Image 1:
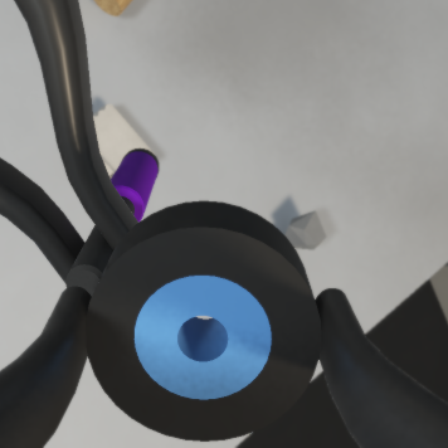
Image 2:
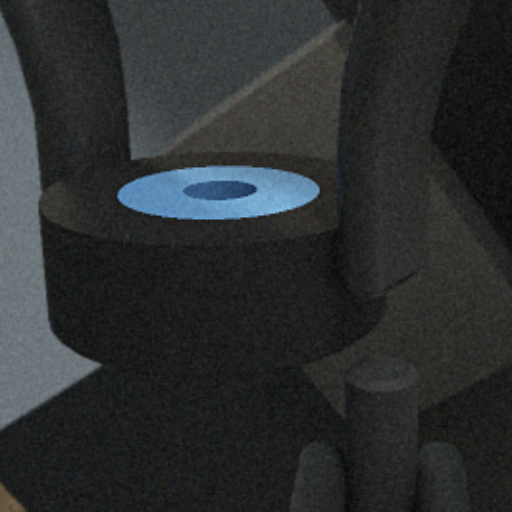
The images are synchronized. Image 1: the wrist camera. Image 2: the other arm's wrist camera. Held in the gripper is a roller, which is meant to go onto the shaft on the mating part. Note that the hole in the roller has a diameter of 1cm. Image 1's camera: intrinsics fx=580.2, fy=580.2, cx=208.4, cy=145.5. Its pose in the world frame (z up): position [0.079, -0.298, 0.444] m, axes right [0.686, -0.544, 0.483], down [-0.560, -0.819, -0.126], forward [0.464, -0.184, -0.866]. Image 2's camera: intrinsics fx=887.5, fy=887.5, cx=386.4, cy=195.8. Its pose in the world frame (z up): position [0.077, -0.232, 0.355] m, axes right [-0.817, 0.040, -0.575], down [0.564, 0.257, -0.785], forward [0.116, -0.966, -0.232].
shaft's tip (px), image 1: [84, 285]
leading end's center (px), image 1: [205, 298]
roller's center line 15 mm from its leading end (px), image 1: [203, 334]
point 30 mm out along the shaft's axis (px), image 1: [48, 363]
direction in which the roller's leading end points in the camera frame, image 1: [0.03, -0.22, 0.98]
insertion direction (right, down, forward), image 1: [0.01, -0.22, 0.97]
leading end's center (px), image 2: [224, 304]
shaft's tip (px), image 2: [381, 367]
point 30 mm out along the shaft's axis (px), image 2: [383, 129]
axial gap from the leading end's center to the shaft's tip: 1.9 mm
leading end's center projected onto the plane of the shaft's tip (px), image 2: [224, 316]
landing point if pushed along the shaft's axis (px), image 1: [205, 294]
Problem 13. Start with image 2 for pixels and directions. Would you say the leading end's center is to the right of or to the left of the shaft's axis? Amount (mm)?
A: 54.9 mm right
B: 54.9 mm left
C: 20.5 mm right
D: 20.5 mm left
D
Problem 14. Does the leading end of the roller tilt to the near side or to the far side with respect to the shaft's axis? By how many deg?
far side, 1°
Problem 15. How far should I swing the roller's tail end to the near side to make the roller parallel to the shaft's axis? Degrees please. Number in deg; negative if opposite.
-1
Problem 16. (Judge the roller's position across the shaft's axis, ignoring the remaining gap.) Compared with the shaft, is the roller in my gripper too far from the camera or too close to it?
It's too far from the camera.
